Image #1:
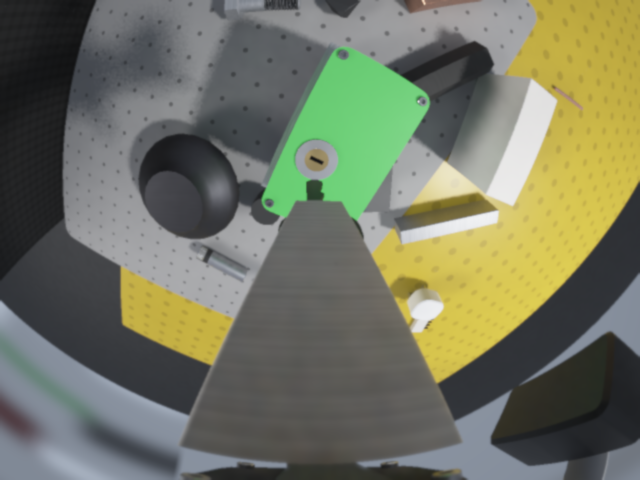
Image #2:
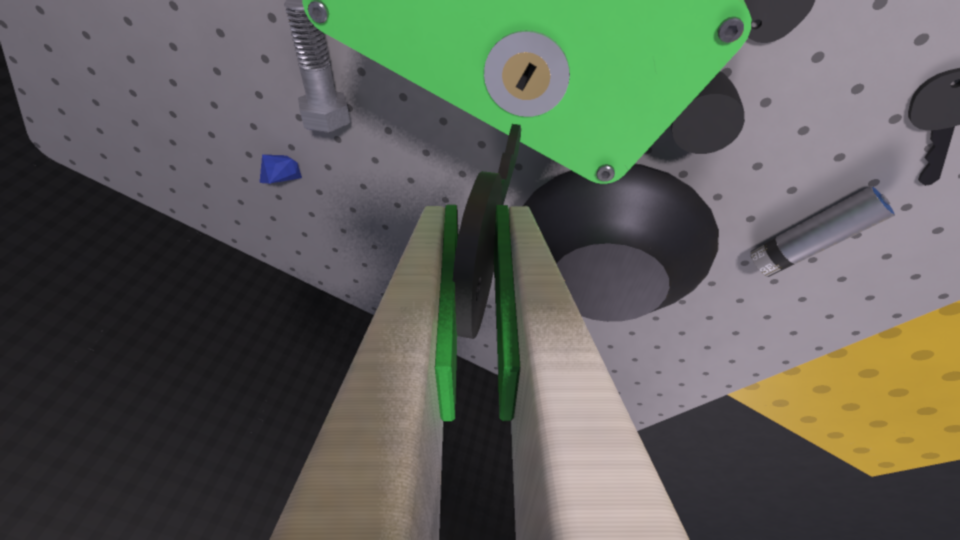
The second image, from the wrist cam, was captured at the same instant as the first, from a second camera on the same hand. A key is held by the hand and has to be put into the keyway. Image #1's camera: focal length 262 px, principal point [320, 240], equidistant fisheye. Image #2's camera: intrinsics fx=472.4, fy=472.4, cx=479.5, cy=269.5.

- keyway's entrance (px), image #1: [316, 160]
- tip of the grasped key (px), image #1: [314, 181]
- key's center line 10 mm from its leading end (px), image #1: [315, 189]
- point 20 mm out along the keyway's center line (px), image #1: [316, 171]
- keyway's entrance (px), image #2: [526, 76]
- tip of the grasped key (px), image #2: [516, 133]
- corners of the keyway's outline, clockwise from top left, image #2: [529, 61], [537, 66], [522, 91], [515, 86]
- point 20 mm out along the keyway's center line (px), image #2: [514, 111]
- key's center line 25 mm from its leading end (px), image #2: [499, 189]
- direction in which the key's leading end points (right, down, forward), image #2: [0.20, -0.68, 0.71]
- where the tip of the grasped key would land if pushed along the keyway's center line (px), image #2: [532, 81]
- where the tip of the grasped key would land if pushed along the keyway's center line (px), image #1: [314, 163]

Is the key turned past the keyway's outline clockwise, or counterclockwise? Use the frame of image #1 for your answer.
counterclockwise

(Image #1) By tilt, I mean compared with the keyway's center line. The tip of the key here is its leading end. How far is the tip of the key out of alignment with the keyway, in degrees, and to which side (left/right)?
3 degrees, left

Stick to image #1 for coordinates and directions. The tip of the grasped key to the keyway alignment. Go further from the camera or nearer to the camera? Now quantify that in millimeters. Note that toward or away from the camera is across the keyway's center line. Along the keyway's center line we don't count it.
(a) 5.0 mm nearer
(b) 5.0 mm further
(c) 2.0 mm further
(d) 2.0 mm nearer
d

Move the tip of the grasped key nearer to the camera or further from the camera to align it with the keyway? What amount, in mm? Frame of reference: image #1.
nearer, 2.0 mm

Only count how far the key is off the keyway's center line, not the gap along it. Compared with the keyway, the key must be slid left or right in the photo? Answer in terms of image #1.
Right

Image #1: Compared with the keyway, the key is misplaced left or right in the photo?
Left
